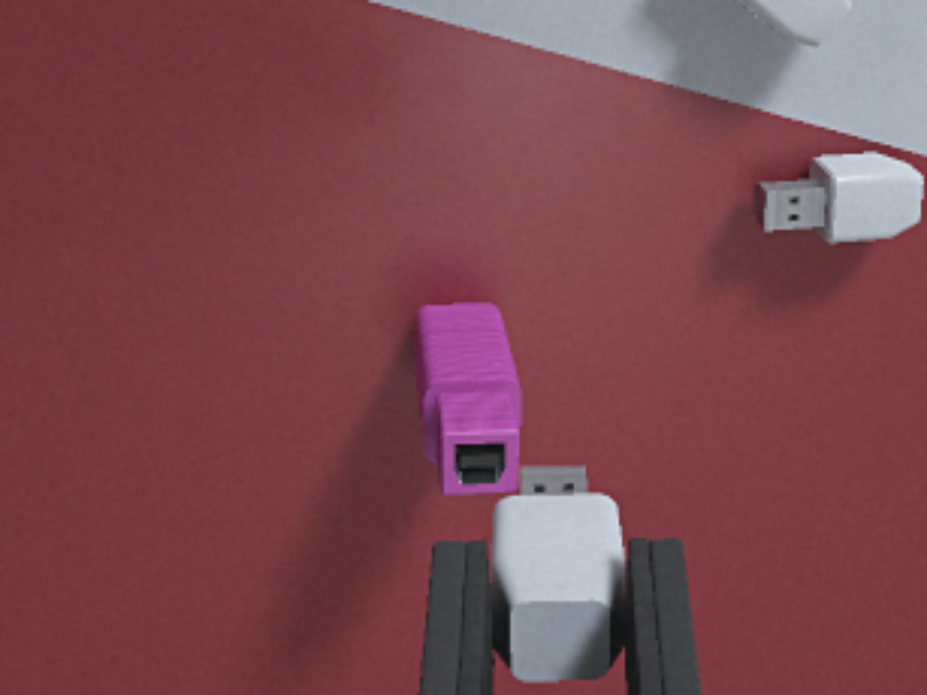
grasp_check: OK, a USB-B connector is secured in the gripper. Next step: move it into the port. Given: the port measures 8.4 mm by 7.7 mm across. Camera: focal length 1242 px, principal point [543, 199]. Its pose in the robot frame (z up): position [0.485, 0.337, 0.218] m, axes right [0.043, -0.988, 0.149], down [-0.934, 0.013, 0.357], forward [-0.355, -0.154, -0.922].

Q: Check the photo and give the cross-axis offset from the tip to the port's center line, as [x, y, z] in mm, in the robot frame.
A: [-24.6, 3.9, 0.0]
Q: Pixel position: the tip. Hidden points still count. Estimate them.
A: [553, 492]
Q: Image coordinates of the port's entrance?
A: [480, 463]
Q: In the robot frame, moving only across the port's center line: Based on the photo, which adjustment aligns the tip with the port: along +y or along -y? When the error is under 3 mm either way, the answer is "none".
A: +y
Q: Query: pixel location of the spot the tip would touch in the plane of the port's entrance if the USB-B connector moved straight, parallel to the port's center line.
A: [508, 328]
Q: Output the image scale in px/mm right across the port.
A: 6.1
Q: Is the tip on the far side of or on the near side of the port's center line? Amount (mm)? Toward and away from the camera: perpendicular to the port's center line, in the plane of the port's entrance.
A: Near side, 23.2 mm
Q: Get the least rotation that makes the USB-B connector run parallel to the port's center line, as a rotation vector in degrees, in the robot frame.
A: [8, -6, 0]
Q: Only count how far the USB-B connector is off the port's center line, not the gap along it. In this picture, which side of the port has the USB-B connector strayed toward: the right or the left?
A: It has strayed toward the right.
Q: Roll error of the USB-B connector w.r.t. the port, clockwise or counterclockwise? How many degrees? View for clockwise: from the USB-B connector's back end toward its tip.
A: Counterclockwise, 3°
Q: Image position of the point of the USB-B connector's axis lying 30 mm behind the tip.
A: [560, 638]
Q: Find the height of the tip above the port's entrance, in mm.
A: 44.9 mm
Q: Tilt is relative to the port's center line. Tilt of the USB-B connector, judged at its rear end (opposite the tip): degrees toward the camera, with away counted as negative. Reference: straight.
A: 7°
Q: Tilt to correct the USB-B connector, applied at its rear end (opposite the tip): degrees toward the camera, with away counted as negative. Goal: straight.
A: -7°
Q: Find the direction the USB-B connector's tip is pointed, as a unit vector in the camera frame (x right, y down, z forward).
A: [-0.02, -0.26, 0.97]
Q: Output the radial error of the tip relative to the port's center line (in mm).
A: 24.9 mm
